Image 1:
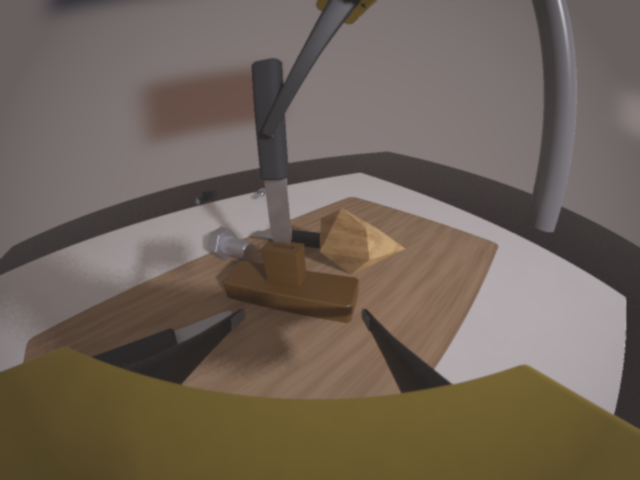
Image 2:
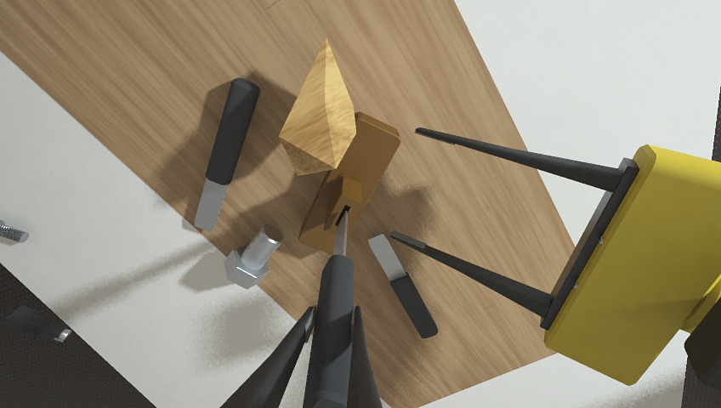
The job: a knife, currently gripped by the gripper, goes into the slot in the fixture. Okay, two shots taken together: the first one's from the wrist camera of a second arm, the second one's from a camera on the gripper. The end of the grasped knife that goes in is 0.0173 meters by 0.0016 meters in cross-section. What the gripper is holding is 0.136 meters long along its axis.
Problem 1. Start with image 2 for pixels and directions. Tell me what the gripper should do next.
It's lined up and straight, so guide it straight in.

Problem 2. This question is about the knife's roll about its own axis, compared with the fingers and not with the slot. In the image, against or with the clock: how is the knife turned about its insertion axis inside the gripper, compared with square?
with the clock

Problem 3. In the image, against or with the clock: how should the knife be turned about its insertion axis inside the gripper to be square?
against the clock

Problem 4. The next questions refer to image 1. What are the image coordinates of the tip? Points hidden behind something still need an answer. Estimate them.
(282, 242)

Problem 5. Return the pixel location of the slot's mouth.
(282, 246)

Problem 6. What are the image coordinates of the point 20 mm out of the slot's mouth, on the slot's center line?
(279, 223)

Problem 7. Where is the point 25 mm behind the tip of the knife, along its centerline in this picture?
(278, 213)

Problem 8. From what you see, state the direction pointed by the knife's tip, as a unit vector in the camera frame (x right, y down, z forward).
[0.04, 0.88, 0.48]

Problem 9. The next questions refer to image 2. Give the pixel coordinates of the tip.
(342, 219)

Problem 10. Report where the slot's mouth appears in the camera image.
(342, 216)

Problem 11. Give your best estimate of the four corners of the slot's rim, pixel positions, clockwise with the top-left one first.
(345, 204), (350, 207), (339, 228), (333, 226)

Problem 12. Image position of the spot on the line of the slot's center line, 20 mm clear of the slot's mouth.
(340, 232)

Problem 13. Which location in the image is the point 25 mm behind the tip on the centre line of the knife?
(340, 239)

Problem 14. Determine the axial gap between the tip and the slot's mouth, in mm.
3

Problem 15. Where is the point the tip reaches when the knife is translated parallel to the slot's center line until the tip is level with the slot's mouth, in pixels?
(342, 216)

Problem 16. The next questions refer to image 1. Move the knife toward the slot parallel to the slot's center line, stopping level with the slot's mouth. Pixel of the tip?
(282, 246)
